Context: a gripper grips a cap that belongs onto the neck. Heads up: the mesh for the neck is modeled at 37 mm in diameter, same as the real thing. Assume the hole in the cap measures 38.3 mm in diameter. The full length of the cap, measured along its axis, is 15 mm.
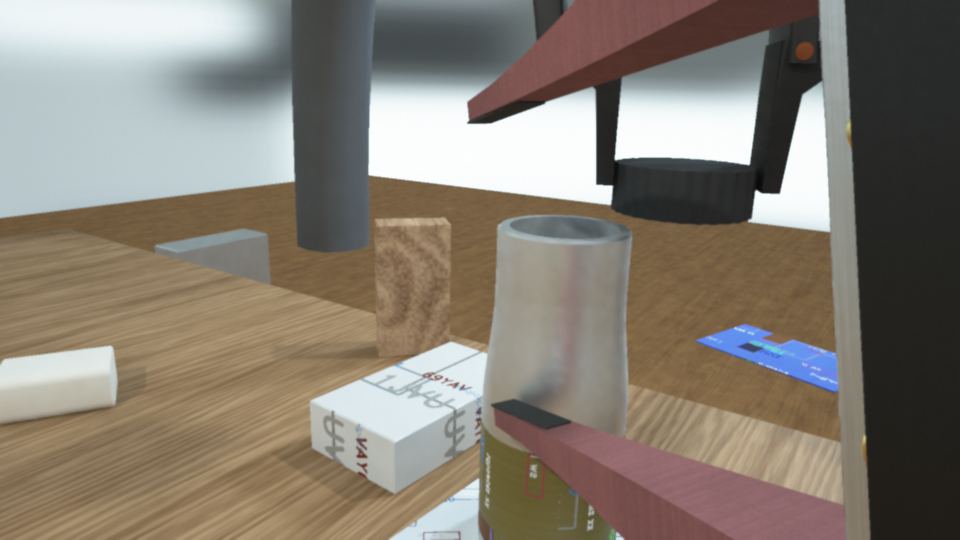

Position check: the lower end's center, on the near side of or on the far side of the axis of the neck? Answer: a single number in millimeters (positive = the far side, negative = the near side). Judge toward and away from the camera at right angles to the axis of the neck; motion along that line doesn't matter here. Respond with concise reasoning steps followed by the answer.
Lower end at (679, 211), neck at (564, 226)
Gap along the axis ≈ 1.3 mm
Pushed straight on, it lands at (679, 215)
Its miss has a component of 18.6 px to the far side
Scale that way ≈ 0.63 px/mm
Offset = 18.6 / 0.63 = 29.5 mm
Final answer: 29.5

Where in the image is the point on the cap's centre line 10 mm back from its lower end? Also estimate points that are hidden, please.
(682, 178)

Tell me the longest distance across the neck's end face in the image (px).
129

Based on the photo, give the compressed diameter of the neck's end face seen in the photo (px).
25

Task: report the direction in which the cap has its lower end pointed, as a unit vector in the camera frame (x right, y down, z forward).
[-0.02, 0.96, 0.27]

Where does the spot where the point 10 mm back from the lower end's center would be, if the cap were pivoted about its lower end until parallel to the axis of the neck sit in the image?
(682, 178)
